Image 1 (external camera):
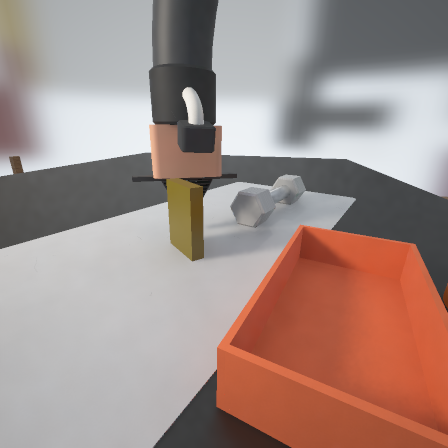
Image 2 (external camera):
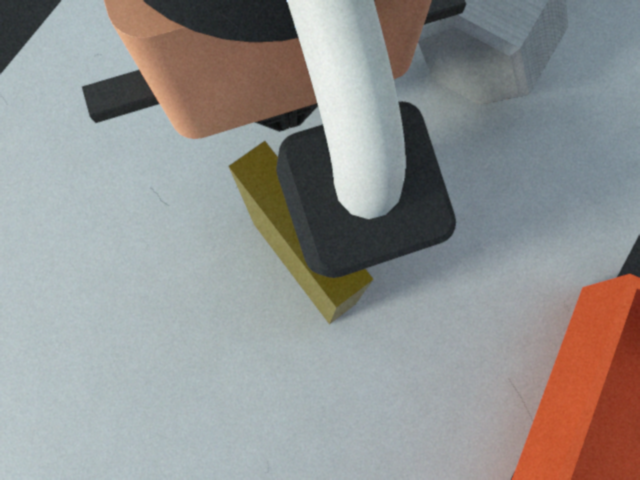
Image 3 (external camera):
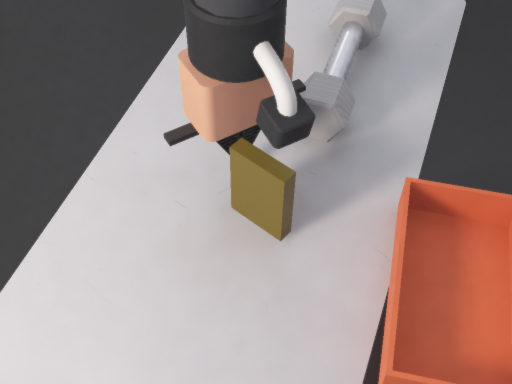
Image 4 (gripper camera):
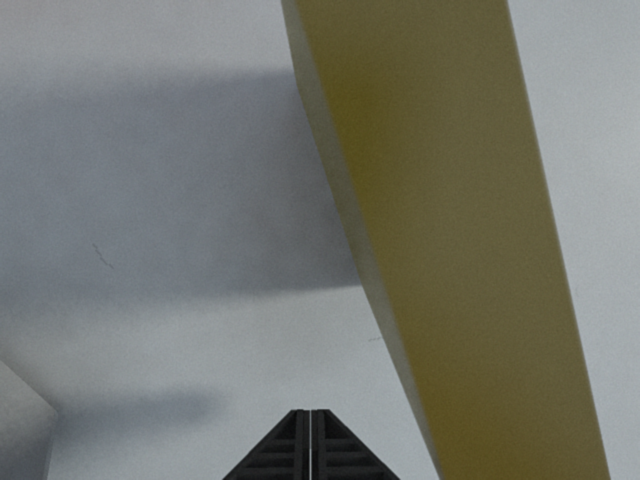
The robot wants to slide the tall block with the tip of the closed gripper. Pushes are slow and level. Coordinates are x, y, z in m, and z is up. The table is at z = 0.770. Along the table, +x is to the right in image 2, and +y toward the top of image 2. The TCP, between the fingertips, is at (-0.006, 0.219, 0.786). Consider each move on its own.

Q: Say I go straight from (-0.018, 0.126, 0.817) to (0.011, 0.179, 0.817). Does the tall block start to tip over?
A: Yes.

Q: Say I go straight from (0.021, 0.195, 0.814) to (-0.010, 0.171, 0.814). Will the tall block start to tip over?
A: Yes.

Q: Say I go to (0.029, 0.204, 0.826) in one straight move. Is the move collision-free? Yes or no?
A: Yes

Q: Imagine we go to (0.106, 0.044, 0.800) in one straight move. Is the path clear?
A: No.
